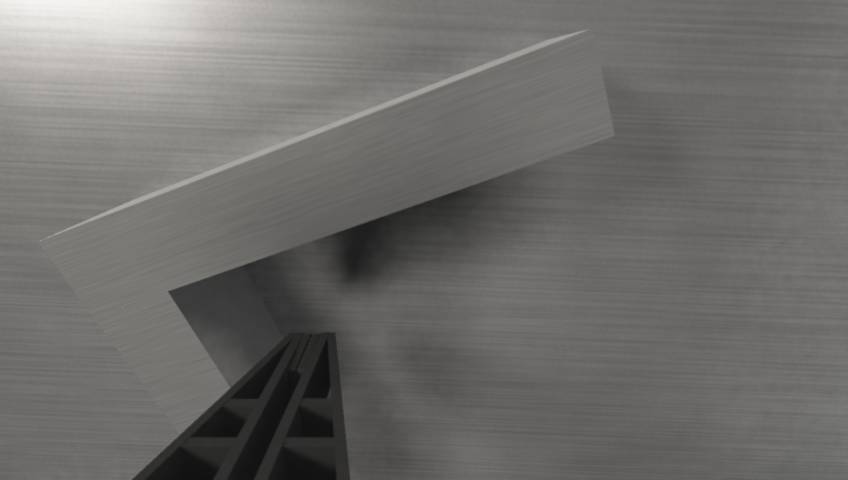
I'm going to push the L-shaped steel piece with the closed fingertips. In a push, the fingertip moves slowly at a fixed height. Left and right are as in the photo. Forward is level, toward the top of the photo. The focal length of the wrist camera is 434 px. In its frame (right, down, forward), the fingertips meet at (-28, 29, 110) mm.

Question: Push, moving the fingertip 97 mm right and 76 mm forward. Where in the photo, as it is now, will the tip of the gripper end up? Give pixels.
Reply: (792, 21)

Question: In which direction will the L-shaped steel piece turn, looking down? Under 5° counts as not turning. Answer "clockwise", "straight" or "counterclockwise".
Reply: straight

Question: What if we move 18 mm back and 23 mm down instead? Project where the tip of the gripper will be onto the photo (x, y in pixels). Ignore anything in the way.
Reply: (338, 357)

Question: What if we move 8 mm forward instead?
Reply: (314, 327)
